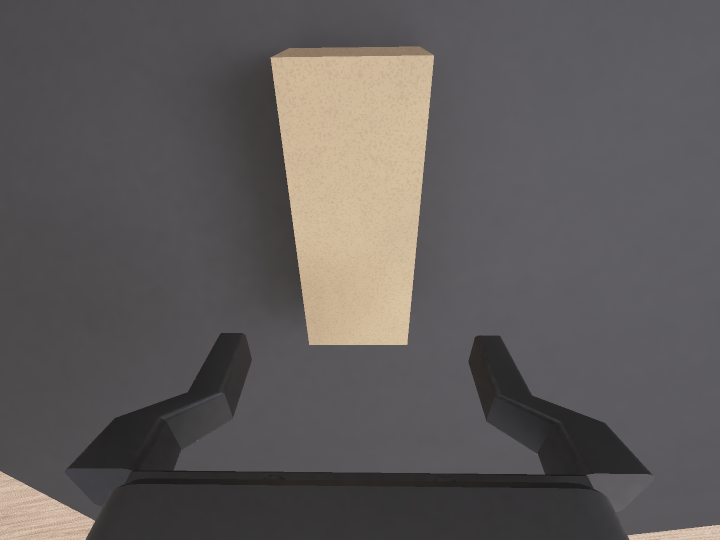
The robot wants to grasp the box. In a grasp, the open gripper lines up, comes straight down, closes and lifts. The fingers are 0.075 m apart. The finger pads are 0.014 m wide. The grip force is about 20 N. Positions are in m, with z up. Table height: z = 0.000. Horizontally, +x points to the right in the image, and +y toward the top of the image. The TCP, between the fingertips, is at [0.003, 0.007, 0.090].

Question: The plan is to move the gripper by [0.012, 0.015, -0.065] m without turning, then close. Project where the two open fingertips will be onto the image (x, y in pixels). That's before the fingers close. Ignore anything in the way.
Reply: [304, 217] and [467, 219]

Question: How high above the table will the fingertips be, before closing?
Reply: 0.024 m

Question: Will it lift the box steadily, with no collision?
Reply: No.
